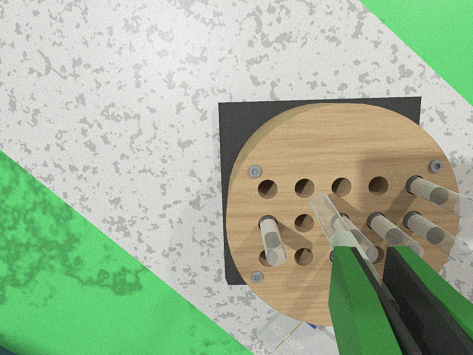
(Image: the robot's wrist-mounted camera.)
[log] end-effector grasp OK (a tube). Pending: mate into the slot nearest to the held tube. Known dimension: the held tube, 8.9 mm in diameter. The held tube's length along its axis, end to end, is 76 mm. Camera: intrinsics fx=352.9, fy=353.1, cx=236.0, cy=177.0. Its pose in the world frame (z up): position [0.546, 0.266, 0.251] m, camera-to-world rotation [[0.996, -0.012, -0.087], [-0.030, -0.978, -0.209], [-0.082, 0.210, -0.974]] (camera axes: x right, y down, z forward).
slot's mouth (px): [304, 188]
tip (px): [319, 200]
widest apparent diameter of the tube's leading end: 17 px
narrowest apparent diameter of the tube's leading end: 15 px
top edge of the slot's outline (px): [304, 178]
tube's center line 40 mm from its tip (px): [343, 243]
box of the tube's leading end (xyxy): [310, 192, 327, 208]
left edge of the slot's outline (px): [294, 188]
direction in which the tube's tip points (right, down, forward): [0.00, -0.33, 0.94]
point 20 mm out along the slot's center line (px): [312, 198]
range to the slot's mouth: 19.4 cm
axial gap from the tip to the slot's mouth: 25.9 mm
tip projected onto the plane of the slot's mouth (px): [308, 187]
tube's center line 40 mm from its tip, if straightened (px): [344, 231]
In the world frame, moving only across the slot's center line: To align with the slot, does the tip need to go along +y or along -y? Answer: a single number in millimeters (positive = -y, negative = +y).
0.3
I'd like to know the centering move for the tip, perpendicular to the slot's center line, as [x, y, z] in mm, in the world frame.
[-1.9, -0.3, 0.2]
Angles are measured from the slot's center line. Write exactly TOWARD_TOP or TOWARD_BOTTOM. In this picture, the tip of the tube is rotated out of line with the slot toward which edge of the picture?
TOWARD_TOP
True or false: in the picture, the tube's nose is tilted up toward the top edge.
True
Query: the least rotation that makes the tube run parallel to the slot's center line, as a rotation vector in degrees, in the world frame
[-7, 0, 1]
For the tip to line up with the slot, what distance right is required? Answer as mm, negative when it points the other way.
-1.9
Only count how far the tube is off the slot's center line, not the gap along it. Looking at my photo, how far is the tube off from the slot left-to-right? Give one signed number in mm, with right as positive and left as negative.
+1.9 mm
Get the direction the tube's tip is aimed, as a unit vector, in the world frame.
[-0.08, 0.12, -0.99]
